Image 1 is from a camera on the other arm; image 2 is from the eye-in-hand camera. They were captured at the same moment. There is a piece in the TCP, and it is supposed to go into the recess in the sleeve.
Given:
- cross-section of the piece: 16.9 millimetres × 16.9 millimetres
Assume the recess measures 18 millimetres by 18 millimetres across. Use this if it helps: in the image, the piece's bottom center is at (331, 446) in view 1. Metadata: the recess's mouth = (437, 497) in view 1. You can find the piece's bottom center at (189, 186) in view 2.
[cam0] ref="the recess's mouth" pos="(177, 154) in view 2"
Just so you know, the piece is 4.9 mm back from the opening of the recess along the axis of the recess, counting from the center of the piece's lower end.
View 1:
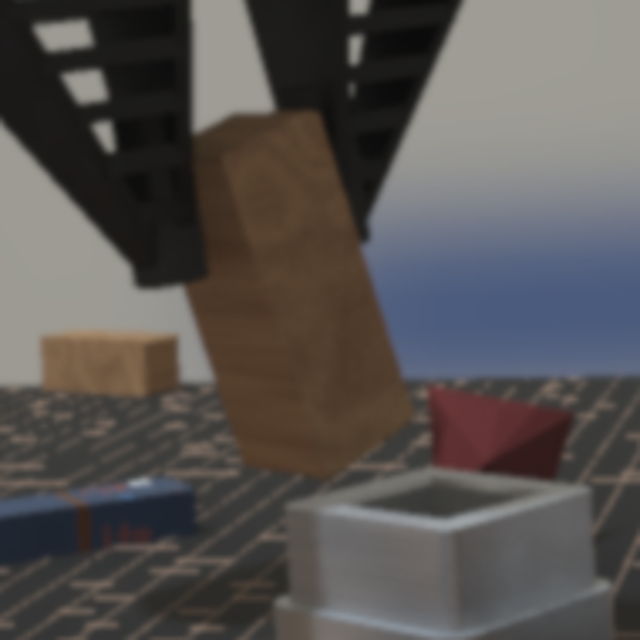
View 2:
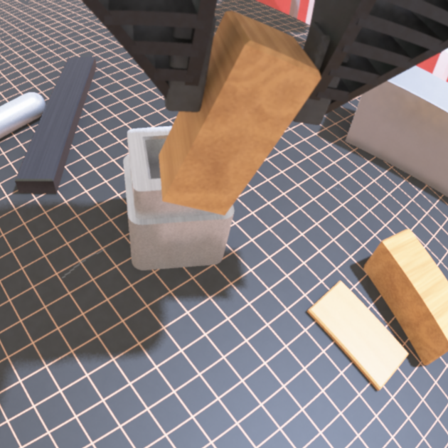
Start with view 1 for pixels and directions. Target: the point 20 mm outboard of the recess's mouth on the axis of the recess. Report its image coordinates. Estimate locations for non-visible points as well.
(429, 339)
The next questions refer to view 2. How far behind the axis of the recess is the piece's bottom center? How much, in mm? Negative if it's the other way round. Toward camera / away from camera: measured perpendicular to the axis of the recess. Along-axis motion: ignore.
-18.0
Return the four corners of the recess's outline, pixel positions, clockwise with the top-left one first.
(144, 138), (201, 134), (213, 173), (151, 177)
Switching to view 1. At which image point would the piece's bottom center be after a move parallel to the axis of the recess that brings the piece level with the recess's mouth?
(332, 483)
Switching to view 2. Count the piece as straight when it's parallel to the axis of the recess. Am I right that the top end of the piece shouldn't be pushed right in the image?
Yes
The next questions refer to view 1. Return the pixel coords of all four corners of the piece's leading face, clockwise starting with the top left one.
(254, 468), (332, 414), (408, 424), (329, 480)
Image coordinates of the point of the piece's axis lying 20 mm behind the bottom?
(285, 309)
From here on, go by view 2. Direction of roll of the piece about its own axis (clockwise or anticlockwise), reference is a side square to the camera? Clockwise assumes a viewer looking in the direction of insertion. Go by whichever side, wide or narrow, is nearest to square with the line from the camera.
anticlockwise
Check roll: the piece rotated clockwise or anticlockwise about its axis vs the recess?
clockwise
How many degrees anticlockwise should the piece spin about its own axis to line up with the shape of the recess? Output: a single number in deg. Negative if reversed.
4
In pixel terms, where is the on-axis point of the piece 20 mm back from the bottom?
(223, 128)
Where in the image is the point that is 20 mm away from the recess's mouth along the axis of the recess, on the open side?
(179, 98)
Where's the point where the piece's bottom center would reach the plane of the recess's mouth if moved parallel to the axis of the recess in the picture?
(188, 199)
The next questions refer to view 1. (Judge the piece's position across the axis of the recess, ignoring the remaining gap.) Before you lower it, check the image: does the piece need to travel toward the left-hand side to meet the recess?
No
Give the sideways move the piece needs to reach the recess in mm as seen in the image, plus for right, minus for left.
+13.5 mm
